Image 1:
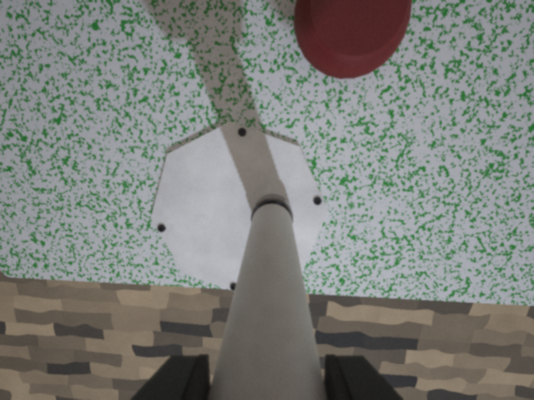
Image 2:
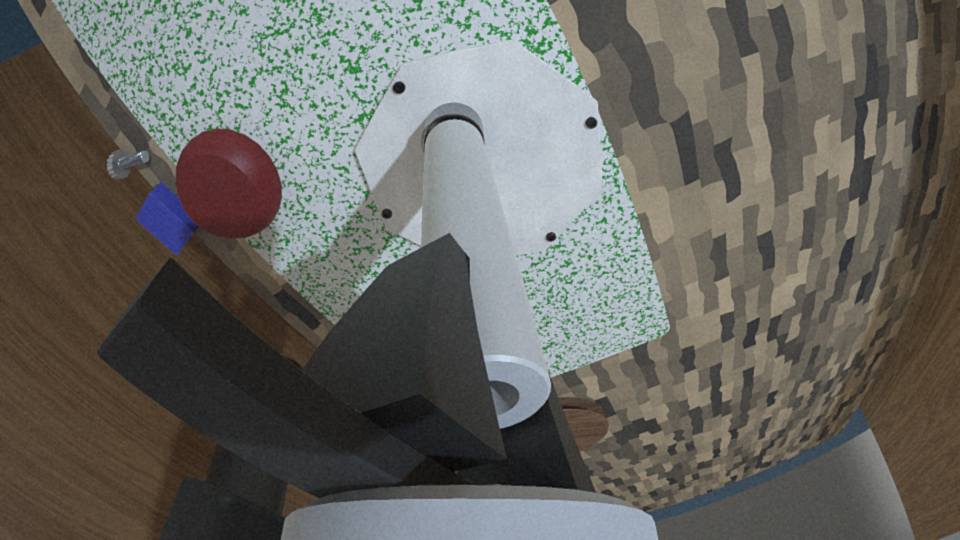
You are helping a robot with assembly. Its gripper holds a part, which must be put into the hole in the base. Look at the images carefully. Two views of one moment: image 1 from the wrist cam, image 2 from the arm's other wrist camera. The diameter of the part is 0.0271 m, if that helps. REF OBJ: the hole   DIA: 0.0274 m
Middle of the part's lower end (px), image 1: [271, 222]
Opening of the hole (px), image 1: [272, 219]
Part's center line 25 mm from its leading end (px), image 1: [271, 239]
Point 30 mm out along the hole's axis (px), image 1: [271, 233]
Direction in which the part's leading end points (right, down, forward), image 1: [0.03, -0.28, 0.96]
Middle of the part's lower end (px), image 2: [454, 147]
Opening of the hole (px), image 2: [452, 143]
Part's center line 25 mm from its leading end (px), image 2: [456, 169]
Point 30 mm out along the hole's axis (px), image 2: [451, 171]
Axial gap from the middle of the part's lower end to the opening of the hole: 5.8 mm
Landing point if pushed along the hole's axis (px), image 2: [454, 142]
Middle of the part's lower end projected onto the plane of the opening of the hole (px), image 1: [271, 220]

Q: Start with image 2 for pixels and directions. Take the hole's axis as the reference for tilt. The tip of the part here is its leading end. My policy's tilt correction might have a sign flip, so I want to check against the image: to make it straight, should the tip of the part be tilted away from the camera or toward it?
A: The tip should be tilted toward the camera.

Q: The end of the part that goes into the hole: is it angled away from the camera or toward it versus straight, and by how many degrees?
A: Away from the camera, 3°

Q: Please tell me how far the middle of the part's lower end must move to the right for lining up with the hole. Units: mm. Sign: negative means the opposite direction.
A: -0.8

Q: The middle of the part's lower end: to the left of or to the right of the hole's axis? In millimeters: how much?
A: Right, 0.8 mm

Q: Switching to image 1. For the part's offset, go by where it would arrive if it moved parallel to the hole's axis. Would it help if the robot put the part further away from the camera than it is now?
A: No

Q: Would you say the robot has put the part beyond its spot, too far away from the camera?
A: Yes

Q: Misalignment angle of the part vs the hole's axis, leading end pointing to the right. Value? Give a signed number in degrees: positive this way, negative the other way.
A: 0
